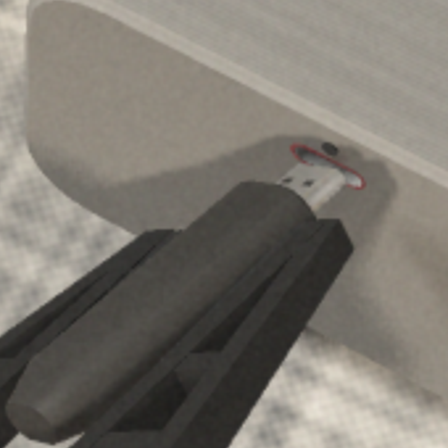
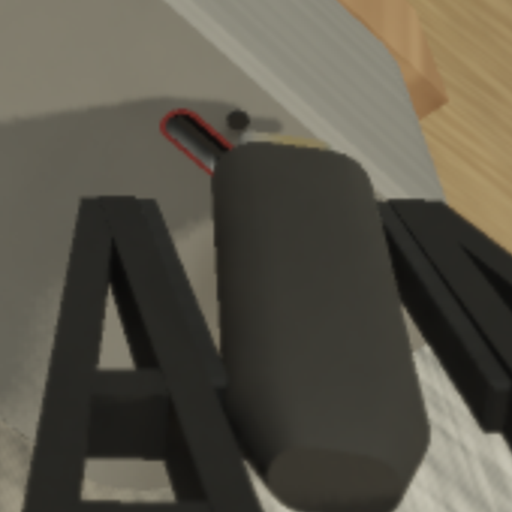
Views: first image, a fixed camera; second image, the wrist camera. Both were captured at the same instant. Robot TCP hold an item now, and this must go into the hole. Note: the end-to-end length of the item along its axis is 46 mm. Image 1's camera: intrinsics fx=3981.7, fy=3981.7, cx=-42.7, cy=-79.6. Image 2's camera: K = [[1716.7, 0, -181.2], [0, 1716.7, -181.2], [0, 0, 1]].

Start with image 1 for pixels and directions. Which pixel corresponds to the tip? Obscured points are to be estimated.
(322, 174)
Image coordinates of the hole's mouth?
(328, 166)
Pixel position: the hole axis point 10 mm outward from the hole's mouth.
(285, 232)
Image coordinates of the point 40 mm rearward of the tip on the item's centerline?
(71, 389)
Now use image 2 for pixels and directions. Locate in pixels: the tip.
(285, 147)
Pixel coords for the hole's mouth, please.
(201, 143)
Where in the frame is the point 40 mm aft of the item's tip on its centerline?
(325, 425)
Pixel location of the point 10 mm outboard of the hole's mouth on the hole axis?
(215, 219)
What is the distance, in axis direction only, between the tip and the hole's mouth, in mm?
5.2 mm
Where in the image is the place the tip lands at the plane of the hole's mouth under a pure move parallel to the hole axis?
(275, 109)
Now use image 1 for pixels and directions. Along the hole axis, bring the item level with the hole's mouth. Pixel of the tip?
(344, 139)
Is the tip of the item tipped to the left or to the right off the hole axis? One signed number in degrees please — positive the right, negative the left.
15
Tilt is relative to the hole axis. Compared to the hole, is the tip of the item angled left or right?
Right.
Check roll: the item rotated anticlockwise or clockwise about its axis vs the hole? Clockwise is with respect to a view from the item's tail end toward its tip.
Anticlockwise
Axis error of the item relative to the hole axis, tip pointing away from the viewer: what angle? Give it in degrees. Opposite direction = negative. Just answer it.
2
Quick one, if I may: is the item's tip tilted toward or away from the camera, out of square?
Away
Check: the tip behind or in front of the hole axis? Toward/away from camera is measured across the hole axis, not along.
In front
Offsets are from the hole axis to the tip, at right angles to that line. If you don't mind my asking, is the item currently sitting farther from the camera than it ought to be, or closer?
closer
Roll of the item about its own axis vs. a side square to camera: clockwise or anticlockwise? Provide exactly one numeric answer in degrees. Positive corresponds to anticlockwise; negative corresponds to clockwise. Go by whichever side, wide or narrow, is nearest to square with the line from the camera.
-28
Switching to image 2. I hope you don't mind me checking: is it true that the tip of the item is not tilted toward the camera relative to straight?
Yes
